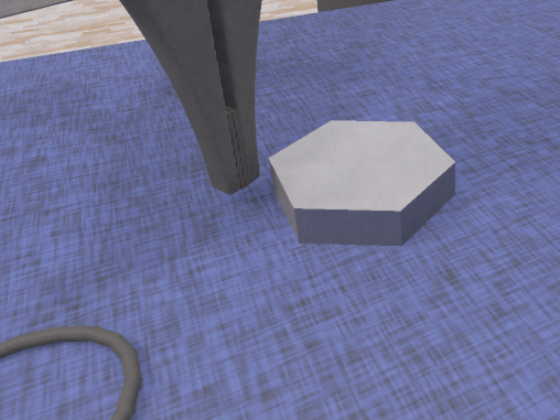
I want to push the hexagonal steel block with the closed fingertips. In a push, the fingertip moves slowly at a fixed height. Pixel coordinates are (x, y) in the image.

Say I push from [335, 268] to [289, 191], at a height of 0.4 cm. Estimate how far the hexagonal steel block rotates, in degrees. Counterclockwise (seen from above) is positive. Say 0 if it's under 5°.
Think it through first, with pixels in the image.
In the image, it goes mostly up.
The center of mass is at [362, 176]. Projected to the push's height, it's at [363, 183].
The push's line passes left of the center of mass.
Pushing up, left of the center of mass, turns it clockwise.
Answer: -41
